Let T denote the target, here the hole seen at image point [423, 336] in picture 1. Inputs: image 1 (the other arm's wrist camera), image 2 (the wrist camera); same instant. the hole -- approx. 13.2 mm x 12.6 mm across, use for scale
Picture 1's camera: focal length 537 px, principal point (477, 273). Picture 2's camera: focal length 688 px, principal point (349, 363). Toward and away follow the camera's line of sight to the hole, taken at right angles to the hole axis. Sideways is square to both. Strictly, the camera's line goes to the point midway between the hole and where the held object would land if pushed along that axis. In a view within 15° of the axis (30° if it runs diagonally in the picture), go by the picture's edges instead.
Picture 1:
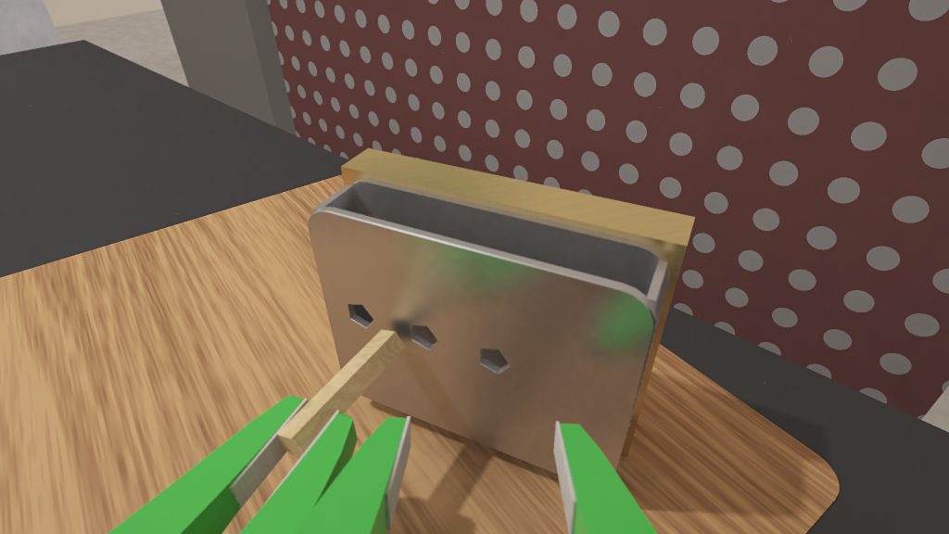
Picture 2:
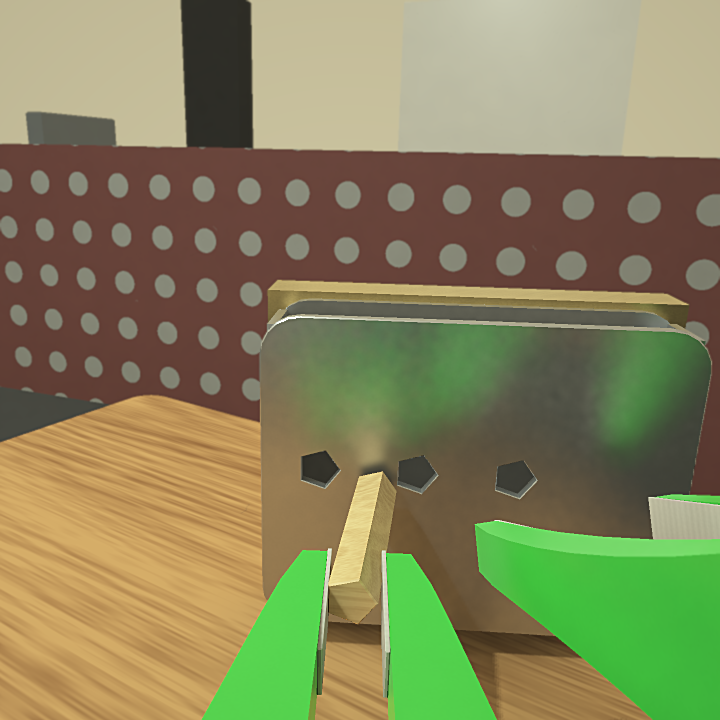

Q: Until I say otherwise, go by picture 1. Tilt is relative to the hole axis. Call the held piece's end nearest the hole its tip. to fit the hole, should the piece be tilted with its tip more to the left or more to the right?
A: left

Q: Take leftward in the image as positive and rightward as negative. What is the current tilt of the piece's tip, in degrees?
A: -3.4°

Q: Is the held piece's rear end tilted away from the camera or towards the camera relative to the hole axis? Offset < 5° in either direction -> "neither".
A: neither

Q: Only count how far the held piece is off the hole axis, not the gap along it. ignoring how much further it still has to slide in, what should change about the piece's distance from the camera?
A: make it closer
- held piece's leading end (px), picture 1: (393, 340)
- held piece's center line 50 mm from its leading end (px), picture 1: (309, 427)
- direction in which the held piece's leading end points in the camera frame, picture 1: [0.49, -0.54, 0.69]
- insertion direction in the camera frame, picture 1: [0.42, -0.55, 0.72]
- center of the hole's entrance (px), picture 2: (415, 474)
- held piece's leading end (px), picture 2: (375, 488)
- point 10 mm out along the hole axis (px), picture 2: (416, 488)
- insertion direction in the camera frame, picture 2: [0.07, -0.28, 0.96]
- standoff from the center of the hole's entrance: 4 mm
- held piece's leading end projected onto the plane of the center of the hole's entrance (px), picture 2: (376, 483)
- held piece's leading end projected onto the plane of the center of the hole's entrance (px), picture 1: (398, 334)

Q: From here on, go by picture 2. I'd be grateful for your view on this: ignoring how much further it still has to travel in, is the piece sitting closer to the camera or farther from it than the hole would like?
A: farther

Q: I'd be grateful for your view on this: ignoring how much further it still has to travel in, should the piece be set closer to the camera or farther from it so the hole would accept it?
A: closer
